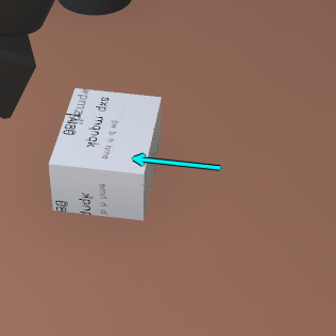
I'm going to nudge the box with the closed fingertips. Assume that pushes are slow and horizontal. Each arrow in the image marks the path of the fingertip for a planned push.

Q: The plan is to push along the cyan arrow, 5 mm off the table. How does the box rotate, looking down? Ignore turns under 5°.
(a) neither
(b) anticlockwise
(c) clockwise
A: b
